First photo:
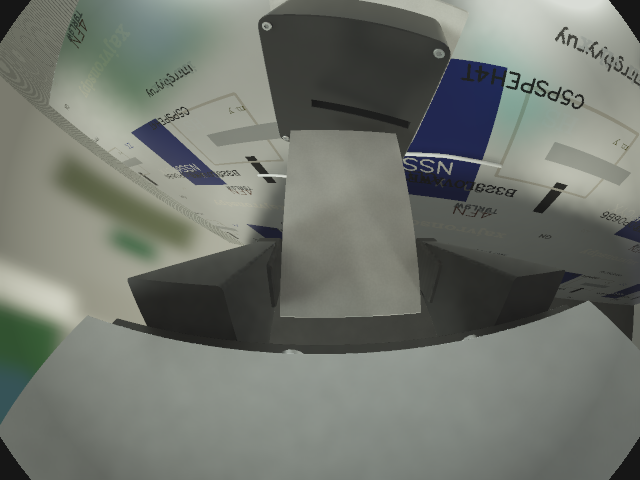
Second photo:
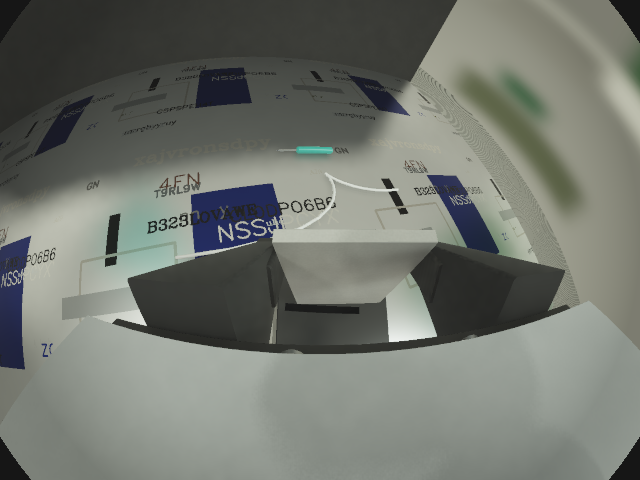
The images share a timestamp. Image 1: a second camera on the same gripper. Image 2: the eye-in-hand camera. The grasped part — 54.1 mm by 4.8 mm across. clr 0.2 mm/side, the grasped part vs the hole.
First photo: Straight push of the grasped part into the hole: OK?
No. Tilt the grasped part's tail end 15° left, pivoting on its tip. Move the grasped part 5.4 mm right and 3.6 mm to the near side. Then slide it straight in.

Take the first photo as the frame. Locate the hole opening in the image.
(360, 112)

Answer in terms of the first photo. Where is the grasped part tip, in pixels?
(344, 133)

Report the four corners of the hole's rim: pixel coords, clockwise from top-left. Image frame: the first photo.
(311, 99), (410, 122), (407, 128), (311, 106)

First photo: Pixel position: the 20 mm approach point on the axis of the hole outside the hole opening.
(354, 137)

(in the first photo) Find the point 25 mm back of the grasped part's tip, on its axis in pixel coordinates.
(346, 172)

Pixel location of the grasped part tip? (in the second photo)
(338, 300)

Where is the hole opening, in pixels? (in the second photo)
(323, 309)

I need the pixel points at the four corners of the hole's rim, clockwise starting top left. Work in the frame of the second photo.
(285, 302), (359, 306), (359, 313), (285, 310)

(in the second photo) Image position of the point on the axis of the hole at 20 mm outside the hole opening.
(332, 303)

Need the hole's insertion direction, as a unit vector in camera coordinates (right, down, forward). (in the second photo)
[-0.26, 0.45, 0.85]

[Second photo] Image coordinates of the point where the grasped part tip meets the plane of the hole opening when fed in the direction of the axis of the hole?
(331, 305)

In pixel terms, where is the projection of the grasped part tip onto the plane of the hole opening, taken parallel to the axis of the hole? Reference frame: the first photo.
(349, 114)

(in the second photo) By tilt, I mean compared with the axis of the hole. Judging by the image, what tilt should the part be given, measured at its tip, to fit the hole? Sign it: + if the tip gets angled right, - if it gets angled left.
-15°
